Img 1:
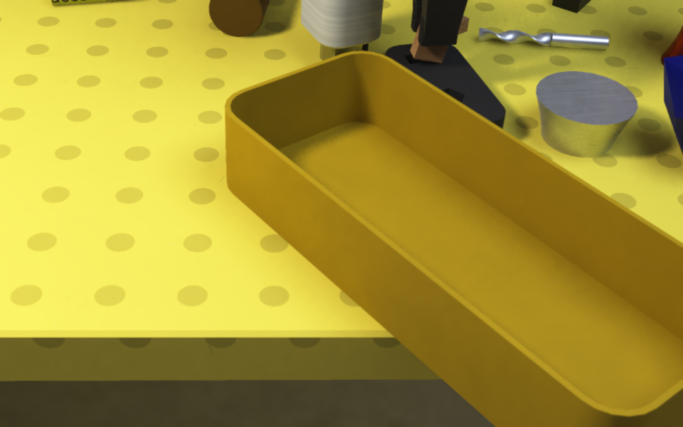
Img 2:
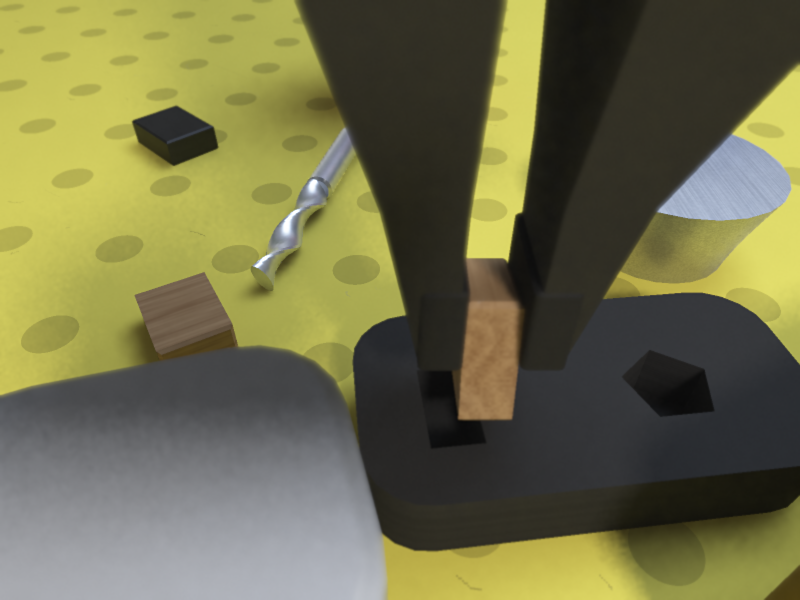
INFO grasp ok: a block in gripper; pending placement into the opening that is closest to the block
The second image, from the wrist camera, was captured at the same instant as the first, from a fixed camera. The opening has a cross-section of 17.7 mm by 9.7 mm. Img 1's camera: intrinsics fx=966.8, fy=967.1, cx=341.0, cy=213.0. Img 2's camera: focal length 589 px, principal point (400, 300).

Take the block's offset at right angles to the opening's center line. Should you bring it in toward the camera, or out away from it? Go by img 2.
In toward the camera

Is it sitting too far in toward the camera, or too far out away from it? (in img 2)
Too far out away from it

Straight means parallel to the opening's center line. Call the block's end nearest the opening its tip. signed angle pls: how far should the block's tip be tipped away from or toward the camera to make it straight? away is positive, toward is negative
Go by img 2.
+12.9°

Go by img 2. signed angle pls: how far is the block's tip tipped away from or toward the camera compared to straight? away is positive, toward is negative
-12.9°

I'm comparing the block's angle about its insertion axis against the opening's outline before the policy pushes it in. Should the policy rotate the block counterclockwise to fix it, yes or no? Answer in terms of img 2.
Yes.

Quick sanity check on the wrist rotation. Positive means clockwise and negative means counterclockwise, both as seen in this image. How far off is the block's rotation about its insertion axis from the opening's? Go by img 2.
6.7°

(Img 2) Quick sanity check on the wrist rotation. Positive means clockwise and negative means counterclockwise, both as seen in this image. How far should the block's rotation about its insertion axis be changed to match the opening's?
-6.7°

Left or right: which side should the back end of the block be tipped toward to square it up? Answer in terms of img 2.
Right

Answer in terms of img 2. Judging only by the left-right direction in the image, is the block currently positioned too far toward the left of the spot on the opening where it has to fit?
No

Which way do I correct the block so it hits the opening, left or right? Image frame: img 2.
left

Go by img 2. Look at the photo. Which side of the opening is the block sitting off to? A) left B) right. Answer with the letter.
B
